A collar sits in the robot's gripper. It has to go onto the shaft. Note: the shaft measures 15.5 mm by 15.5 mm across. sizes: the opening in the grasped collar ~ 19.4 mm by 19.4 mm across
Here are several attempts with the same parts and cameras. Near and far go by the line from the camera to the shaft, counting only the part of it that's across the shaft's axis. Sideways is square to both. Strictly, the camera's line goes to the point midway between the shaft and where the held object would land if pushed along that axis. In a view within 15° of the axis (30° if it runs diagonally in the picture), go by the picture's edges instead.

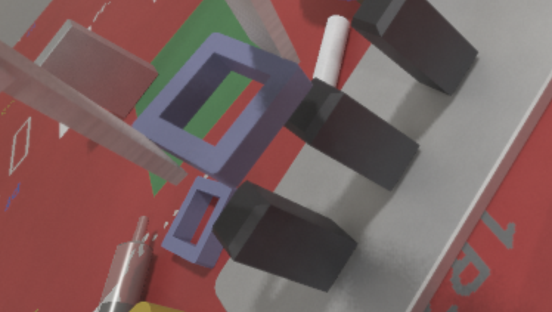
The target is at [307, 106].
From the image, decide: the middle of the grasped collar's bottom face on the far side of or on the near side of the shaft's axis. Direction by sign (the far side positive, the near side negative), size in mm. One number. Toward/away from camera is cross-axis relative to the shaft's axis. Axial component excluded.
1.2
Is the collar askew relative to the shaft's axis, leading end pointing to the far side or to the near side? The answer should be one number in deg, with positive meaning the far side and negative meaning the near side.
18
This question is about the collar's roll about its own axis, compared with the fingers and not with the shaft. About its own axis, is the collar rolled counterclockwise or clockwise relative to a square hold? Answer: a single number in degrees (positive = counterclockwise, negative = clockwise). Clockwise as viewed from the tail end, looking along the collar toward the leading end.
9
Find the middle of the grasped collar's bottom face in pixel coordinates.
[233, 114]
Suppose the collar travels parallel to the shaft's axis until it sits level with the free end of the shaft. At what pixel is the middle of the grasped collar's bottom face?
[281, 141]

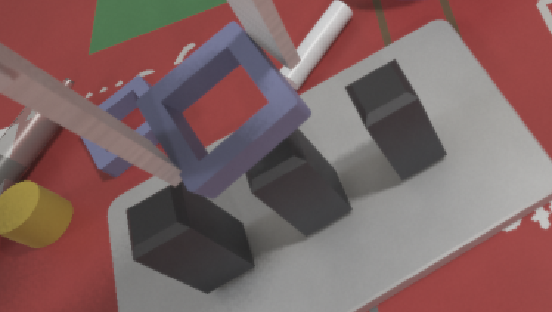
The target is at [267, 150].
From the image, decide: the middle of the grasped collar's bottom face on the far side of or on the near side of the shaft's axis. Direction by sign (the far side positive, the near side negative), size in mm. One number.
2.6
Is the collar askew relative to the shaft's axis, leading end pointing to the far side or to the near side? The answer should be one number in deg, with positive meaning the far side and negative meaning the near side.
9
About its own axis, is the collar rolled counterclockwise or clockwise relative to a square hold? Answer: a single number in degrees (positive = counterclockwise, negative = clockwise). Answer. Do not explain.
-12
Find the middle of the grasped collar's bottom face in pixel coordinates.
[232, 113]
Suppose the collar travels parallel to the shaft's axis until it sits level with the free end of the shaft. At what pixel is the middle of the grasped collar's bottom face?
[263, 143]

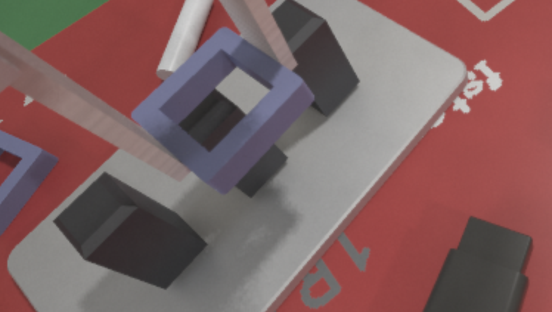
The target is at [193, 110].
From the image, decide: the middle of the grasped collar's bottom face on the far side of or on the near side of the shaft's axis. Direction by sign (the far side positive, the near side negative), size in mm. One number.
-14.1
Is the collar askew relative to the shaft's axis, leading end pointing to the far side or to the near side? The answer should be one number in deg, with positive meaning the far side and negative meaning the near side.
0
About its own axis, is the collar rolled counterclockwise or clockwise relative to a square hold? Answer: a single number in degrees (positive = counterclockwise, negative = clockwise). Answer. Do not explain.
1
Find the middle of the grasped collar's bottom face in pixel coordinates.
[232, 114]
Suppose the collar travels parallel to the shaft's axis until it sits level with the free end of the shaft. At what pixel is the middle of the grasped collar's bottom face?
[242, 124]

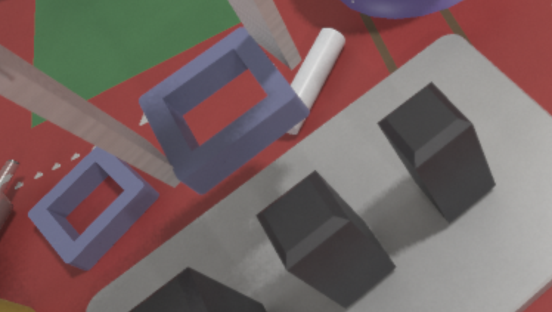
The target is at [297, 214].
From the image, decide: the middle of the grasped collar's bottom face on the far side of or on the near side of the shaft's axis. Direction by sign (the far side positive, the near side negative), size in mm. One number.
32.1
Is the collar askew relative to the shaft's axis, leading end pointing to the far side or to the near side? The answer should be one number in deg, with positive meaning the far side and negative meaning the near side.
0
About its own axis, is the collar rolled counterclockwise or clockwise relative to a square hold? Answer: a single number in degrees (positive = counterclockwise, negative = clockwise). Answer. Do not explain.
-13
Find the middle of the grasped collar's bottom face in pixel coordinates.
[232, 115]
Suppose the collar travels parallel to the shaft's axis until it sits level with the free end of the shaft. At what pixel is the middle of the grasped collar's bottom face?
[235, 118]

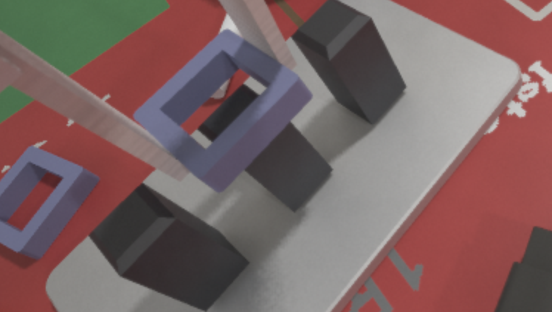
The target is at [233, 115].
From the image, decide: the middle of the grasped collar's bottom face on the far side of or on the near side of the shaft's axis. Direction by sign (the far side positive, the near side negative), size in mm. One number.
0.0
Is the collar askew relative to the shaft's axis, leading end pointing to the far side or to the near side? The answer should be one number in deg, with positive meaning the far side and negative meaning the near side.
0
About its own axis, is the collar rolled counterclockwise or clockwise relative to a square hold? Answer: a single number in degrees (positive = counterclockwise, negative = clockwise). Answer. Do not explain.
0
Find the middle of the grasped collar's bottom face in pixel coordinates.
[232, 114]
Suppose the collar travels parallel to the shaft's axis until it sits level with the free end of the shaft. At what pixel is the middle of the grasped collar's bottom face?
[233, 115]
